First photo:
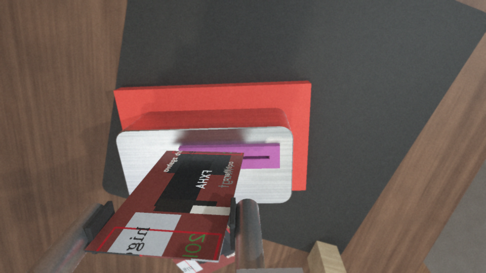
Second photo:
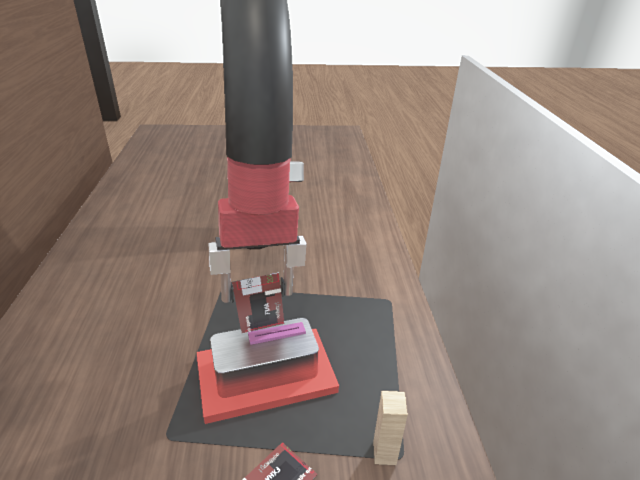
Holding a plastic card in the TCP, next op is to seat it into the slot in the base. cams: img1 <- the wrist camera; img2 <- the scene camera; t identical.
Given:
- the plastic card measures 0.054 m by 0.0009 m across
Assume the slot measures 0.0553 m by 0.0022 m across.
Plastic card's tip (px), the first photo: (204, 152)
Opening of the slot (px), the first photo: (229, 158)
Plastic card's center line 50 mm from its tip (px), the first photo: (180, 197)
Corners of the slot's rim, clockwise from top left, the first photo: (190, 157), (268, 156), (268, 159), (190, 160)
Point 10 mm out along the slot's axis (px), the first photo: (227, 165)
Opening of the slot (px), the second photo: (276, 331)
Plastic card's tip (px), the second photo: (263, 328)
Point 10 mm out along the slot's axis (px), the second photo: (276, 325)
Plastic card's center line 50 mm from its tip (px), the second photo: (258, 299)
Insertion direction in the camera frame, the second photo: [-0.03, 0.83, 0.56]
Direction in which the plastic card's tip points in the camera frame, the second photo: [0.03, 0.80, 0.61]
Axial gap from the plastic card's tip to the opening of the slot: 3.2 mm
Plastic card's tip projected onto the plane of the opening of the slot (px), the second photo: (263, 330)
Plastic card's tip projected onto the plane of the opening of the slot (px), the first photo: (205, 150)
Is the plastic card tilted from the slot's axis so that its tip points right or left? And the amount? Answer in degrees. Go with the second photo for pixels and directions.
Right, 3 deg
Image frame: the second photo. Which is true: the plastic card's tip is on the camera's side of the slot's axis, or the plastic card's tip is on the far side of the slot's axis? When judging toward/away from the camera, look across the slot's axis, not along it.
Far side
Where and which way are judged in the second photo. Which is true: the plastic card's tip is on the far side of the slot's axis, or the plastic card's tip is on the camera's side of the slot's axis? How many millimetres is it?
Far side, 4.0 mm
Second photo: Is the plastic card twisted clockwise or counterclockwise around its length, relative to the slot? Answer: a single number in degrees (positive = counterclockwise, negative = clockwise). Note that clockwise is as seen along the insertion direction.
-1
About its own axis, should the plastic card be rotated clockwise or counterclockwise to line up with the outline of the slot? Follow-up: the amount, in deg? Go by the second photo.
Counterclockwise, 1 deg
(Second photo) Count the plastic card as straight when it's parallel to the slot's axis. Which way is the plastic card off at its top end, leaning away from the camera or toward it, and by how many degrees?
Toward the camera, 3°
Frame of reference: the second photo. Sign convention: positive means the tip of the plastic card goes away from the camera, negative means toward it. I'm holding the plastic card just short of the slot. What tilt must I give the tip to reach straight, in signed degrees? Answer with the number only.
-3
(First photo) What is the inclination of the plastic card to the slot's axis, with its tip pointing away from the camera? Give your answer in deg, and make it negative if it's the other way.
-3
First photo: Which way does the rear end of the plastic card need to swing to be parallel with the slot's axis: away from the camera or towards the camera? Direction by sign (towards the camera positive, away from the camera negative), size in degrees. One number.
3
